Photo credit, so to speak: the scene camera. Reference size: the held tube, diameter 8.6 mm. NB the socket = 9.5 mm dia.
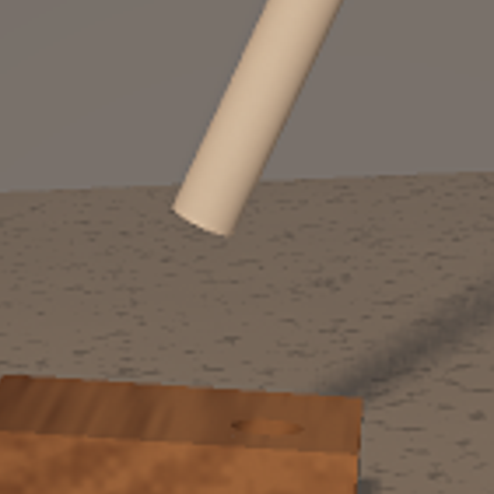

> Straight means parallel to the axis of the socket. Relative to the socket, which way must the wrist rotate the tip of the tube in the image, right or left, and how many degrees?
Right, 21.7 degrees

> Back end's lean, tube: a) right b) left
a

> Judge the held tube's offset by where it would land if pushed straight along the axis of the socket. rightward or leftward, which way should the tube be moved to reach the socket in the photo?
rightward

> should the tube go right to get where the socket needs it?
yes

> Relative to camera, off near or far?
Near

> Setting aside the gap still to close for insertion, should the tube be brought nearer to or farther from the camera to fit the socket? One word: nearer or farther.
farther
